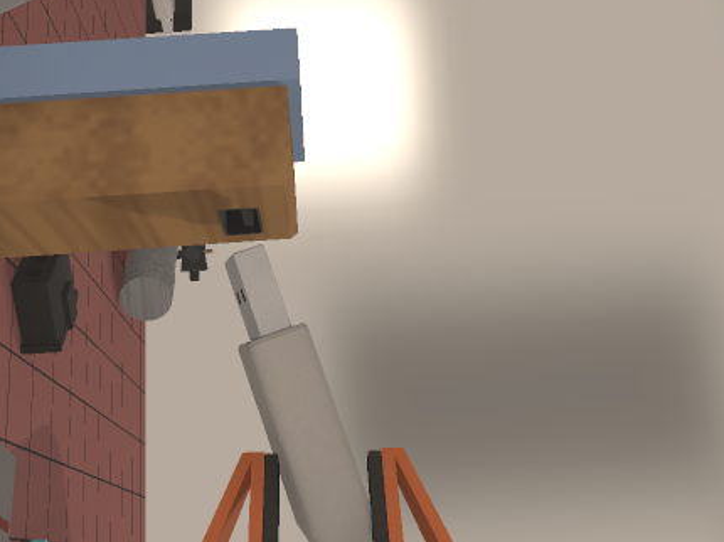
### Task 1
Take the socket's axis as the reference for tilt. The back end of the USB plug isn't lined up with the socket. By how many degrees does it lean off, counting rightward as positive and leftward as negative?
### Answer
+16°
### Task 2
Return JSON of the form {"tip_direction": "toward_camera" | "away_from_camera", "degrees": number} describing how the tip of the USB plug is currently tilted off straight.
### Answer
{"tip_direction": "toward_camera", "degrees": 10}
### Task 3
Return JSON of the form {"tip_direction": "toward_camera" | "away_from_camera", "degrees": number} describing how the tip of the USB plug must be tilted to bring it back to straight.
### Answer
{"tip_direction": "away_from_camera", "degrees": 10}
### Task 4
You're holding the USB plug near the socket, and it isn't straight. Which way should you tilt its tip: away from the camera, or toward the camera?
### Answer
away
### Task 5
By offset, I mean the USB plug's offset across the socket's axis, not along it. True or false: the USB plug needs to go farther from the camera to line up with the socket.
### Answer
True
